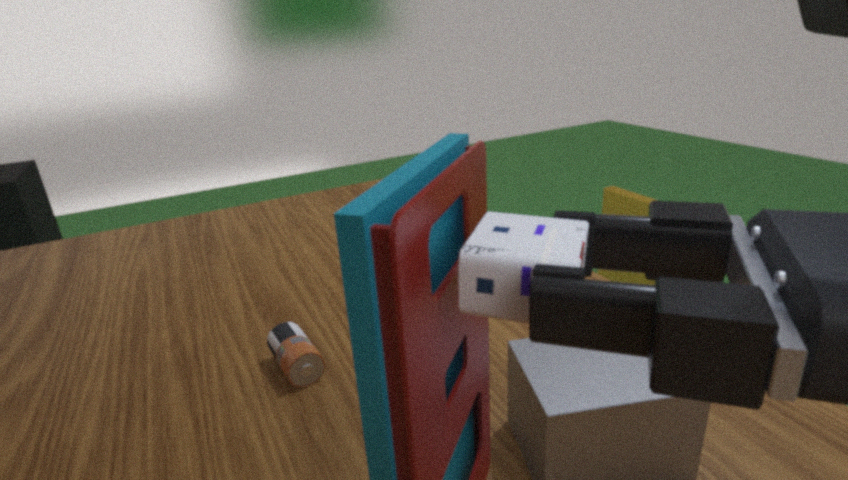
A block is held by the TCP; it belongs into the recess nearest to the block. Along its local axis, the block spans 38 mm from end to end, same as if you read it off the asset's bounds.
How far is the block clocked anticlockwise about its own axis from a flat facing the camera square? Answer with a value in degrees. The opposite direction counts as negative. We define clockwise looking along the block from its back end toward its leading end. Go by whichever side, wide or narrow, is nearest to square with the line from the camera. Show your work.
Across its leading end, its midline runs from (473, 286) to (474, 230)
Square to the camera, that would run from (469, 290) to (477, 228)
So it's rolled about 26° anticlockwise
Answer: 26
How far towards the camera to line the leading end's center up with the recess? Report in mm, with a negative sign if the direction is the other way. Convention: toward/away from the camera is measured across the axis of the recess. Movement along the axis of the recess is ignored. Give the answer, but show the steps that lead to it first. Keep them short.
Leading end at (473, 259), recess at (451, 242)
Gap along the axis ≈ 9.4 mm
Pushed straight in, it lands at (449, 256)
Its miss has a component of 0.9 px nearer to the camera
Scale that way ≈ 0.77 px/mm
Offset = 0.9 / 0.77 = 1.2 mm
Answer: -1.2
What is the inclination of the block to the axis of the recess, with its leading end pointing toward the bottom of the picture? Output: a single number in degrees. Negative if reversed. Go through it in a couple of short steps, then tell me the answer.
Leading end at (473, 259)
20 mm back along its center line: (528, 266)
If it were straight, that would be at (528, 264)
The difference has a component of 1.8 px toward the bottom of the picture
At about 2.8 px/mm, that's 1.8 / 2.8 = 0.6 mm
Its back end leans asin(0.6 / 20) = 2° that way, so its leading end points toward the top of the picture
Answer: -2
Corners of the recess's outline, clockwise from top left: (466, 190), (468, 250), (434, 302), (429, 231)
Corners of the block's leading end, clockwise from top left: (487, 210), (486, 263), (457, 314), (457, 253)
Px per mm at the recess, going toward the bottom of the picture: 2.6
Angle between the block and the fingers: 3°
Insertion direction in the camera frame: [-0.94, -0.08, 0.34]
